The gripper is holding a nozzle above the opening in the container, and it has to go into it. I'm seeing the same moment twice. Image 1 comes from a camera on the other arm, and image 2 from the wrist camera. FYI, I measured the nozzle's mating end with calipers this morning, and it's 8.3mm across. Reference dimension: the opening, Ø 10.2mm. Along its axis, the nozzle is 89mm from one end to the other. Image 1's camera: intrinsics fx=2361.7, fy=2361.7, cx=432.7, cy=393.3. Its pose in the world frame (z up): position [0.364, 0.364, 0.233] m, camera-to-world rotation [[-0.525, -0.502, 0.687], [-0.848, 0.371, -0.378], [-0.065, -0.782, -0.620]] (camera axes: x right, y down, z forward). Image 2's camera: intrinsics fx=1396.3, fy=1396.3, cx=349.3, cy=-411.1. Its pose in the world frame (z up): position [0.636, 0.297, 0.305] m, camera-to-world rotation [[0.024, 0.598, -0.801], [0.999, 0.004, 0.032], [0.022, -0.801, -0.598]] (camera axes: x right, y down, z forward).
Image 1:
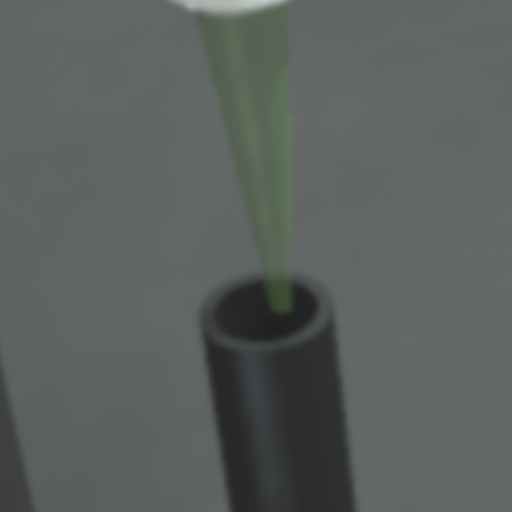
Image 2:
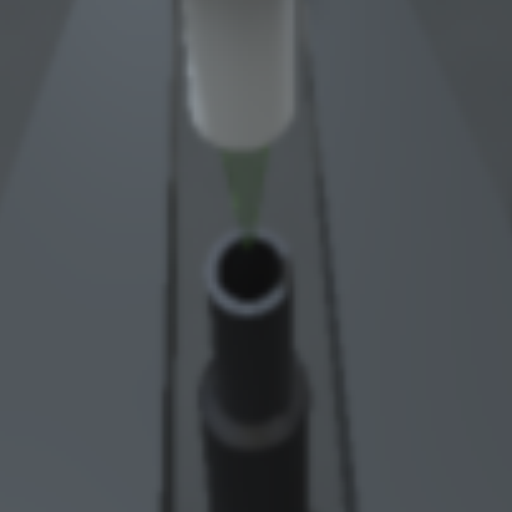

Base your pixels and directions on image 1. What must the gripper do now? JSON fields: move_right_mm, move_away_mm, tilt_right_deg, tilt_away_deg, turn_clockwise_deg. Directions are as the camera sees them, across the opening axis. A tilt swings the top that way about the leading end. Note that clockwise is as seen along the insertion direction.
{"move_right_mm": -1.4, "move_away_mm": 2.7, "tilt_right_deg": 0, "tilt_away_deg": 0, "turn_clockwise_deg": 0}
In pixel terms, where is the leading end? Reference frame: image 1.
(281, 307)
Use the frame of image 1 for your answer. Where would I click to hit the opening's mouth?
(266, 310)
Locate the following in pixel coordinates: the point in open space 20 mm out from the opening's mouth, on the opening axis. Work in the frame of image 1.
(241, 131)
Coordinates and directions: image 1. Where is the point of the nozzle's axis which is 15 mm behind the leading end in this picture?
(263, 172)
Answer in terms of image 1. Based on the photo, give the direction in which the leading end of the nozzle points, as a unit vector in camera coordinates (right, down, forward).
[0.07, 0.78, 0.62]
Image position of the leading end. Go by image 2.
(248, 241)
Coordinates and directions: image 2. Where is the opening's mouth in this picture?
(249, 269)
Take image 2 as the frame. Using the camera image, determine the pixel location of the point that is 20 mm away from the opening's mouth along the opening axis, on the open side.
(246, 195)
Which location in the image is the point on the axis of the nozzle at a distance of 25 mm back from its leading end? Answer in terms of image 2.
(244, 146)
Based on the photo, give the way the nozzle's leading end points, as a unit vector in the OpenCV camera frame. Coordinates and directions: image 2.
[-0.02, 0.80, 0.60]
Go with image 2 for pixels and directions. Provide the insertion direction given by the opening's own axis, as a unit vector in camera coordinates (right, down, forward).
[-0.02, 0.80, 0.60]
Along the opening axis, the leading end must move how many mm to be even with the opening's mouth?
2.1 mm
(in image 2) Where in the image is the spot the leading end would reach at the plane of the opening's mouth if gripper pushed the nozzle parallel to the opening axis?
(248, 248)
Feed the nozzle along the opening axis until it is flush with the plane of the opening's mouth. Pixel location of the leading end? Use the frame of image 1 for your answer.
(283, 324)
